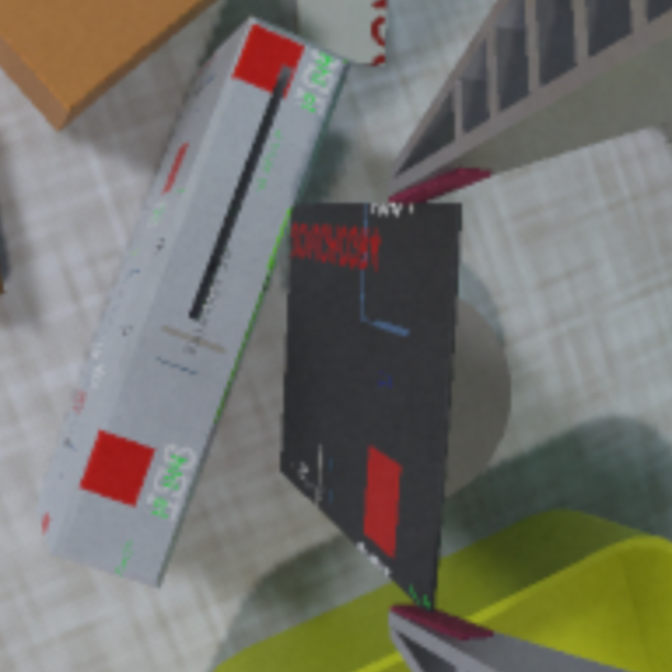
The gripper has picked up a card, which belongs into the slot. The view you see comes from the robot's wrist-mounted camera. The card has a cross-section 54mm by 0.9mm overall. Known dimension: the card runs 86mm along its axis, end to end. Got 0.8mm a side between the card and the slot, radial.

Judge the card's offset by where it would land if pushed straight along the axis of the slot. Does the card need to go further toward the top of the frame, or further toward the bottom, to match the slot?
Further toward the top

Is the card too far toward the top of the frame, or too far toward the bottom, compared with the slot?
Too far toward the bottom

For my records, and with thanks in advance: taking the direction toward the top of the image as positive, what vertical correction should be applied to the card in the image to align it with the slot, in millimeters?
+30 mm

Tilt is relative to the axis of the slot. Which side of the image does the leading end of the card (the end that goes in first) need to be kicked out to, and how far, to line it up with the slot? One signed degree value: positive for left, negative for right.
2°

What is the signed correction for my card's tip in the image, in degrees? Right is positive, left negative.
-2°

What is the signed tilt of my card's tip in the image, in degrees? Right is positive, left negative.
2°

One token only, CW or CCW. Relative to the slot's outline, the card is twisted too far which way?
CCW

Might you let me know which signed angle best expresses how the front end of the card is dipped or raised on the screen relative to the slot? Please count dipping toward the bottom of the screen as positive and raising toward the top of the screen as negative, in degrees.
-5°

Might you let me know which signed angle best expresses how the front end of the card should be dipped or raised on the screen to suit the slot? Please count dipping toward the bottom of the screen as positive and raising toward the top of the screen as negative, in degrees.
+5°

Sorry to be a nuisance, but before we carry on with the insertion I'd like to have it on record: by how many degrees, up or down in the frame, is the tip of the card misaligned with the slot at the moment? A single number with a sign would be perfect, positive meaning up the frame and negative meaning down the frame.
+5°

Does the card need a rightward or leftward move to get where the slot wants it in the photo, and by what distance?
Leftward, 9 mm

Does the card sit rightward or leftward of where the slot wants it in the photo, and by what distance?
Rightward, 9 mm

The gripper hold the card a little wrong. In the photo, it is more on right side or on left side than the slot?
Right side
